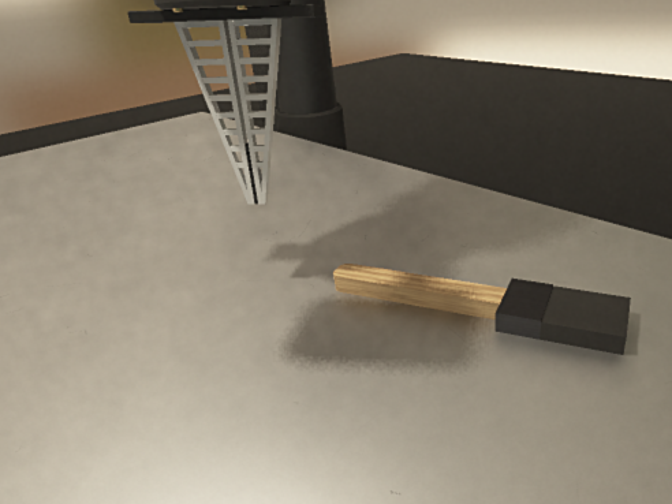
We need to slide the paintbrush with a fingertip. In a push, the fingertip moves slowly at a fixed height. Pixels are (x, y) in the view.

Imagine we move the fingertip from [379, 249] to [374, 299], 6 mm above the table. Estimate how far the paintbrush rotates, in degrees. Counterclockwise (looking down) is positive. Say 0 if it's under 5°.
15
